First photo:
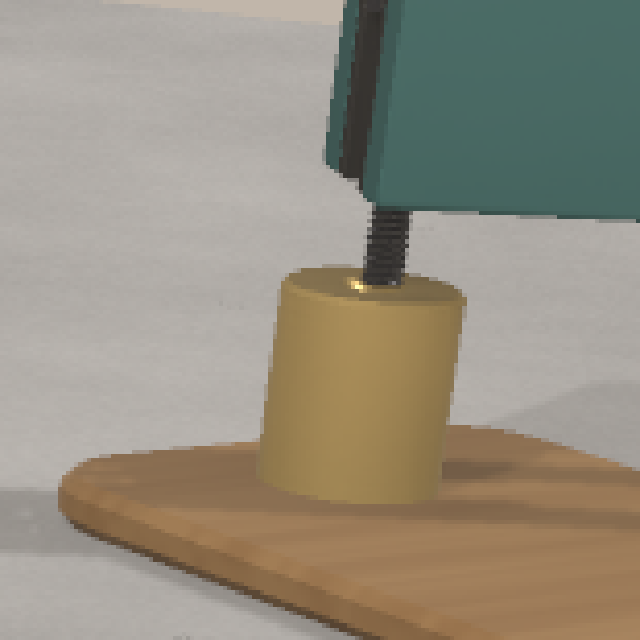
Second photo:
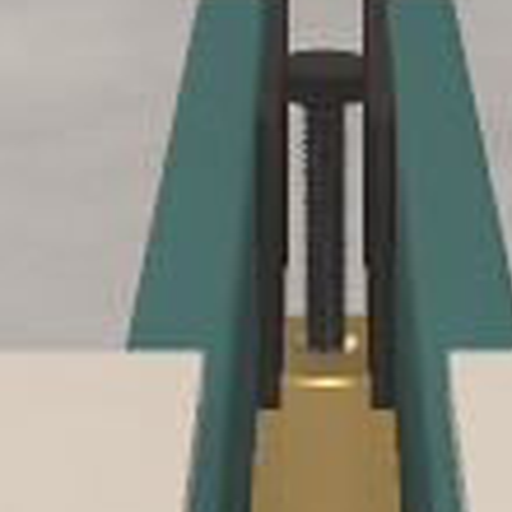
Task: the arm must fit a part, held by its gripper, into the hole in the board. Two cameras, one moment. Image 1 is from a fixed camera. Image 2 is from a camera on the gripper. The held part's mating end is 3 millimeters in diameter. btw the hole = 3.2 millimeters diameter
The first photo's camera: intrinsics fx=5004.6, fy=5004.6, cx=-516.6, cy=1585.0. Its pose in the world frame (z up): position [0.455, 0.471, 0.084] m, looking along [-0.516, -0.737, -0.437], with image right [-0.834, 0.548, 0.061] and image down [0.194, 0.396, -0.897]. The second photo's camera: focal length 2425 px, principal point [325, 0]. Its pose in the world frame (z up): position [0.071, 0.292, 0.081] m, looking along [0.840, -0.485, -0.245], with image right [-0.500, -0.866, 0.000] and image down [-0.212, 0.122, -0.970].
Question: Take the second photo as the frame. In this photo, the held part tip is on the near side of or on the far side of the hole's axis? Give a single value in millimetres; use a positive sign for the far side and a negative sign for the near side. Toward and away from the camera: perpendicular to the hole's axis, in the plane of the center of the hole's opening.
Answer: -0.5
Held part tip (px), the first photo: [381, 283]
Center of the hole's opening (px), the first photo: [374, 285]
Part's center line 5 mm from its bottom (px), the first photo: [391, 210]
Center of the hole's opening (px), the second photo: [326, 344]
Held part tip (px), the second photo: [325, 345]
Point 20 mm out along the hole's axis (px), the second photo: [326, 65]
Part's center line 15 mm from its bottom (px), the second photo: [325, 137]
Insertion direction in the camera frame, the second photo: [0.00, 0.97, 0.24]
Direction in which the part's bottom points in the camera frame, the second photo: [0.00, 0.97, 0.24]
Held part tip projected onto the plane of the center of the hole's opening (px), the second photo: [325, 347]
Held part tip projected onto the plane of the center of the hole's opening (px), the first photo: [381, 285]
